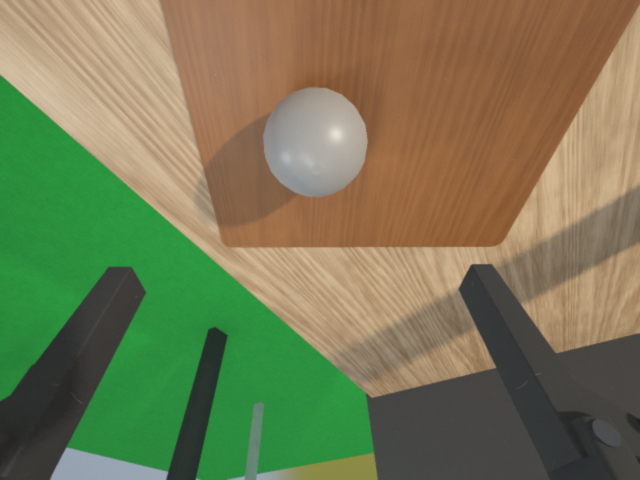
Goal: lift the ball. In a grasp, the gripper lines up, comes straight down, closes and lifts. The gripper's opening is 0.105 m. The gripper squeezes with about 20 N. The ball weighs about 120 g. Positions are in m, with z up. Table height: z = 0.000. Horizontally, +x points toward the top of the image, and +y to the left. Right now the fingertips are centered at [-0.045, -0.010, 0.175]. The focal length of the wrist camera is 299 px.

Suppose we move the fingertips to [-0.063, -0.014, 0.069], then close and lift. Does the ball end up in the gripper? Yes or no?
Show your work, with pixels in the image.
Open fingertips: [229, 170] and [395, 171]
Their height above the table: 0.069 m
Way in: clear.
The fingers overlap it by 0.003 m from their tips.
They meet a corner or a slope.
That's too steep for friction to hold.
Answer: No

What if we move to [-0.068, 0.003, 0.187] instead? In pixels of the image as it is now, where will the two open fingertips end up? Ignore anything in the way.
[113, 353] and [419, 348]

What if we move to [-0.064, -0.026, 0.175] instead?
[204, 314] and [488, 310]

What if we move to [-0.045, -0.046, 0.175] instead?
[253, 277] and [570, 275]

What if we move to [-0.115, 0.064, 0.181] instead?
[31, 394] and [263, 389]

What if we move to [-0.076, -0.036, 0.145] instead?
[249, 273] and [471, 271]

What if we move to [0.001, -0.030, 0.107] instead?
[219, 68] and [482, 72]

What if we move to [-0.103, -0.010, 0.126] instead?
[216, 281] and [398, 279]
